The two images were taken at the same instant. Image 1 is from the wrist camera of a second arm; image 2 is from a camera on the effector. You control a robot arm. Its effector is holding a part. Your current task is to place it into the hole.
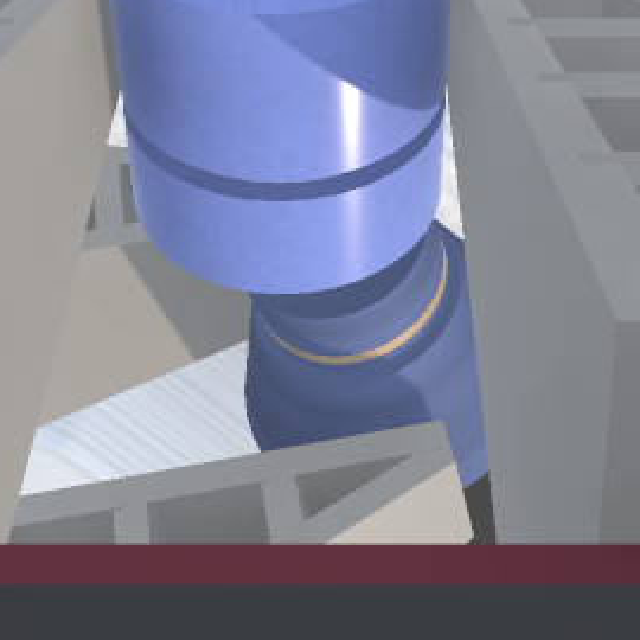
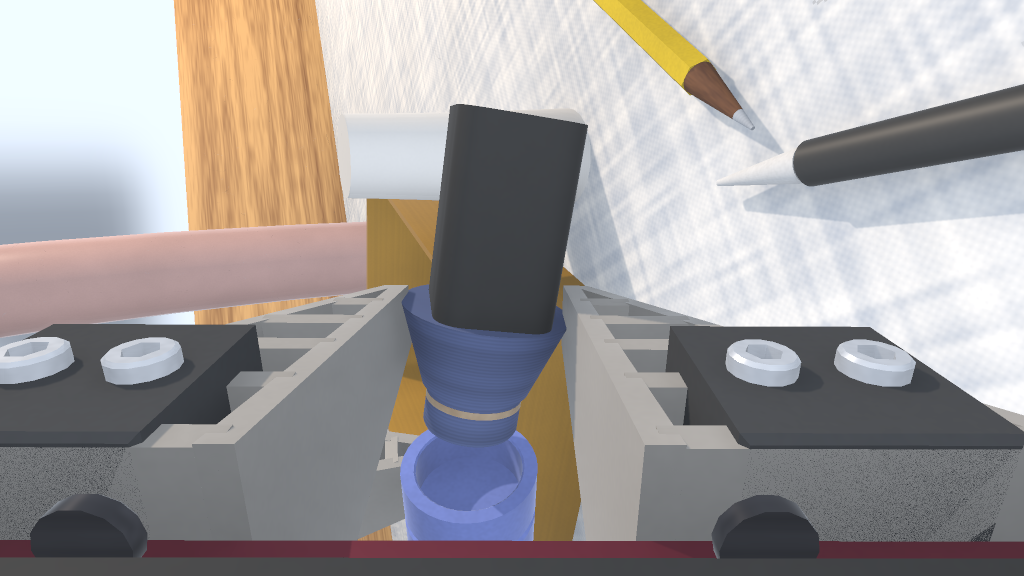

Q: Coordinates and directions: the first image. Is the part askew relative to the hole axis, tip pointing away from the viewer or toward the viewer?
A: toward
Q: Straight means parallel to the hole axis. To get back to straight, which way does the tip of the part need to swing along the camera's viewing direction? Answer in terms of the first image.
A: Away from the camera
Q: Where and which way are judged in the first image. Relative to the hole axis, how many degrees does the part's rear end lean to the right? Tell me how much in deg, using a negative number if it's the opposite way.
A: 14
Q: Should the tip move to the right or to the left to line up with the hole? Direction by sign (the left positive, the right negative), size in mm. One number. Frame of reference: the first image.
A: 3
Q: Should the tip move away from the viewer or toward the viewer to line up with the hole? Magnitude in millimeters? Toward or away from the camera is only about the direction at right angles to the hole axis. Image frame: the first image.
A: 0 mm
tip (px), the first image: [332, 234]
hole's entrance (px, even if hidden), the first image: [288, 179]
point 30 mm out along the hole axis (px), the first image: [296, 445]
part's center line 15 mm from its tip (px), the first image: [377, 337]
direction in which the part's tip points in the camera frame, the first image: [-0.24, -0.68, -0.69]
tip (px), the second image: [469, 423]
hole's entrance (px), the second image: [469, 465]
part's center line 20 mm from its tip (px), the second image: [487, 304]
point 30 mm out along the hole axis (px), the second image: [465, 307]
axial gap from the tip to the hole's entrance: 6 mm
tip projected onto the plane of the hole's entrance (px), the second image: [470, 450]
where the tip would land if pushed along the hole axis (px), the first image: [332, 174]
